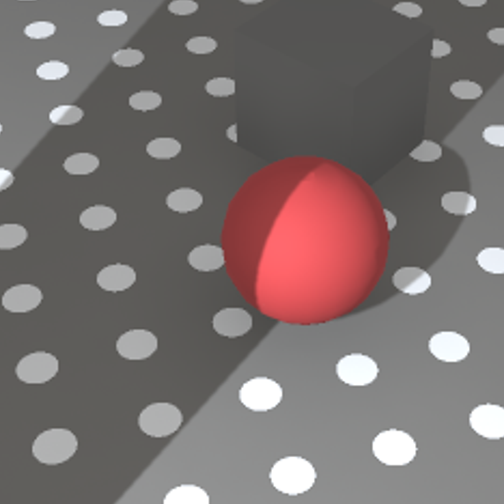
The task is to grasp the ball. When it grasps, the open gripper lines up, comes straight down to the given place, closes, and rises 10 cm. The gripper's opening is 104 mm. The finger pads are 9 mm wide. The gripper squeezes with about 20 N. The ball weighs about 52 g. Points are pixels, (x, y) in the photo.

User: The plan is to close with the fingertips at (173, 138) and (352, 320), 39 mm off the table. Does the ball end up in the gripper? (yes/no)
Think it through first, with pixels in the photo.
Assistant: Way in: clear.
The fingers overlap it by 14 mm from their tips.
They meet a corner or a slope.
That's too steep for friction to hold.
Answer: no
